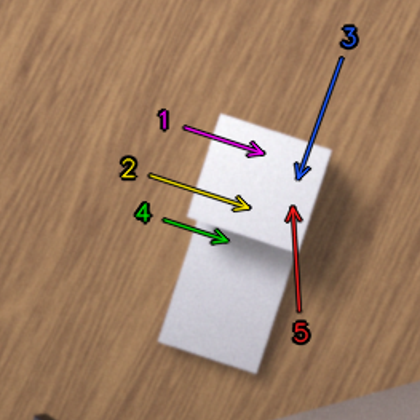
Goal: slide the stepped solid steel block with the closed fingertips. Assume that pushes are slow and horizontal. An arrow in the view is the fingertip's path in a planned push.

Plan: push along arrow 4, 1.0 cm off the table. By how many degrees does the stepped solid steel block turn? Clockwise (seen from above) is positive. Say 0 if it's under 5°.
-15
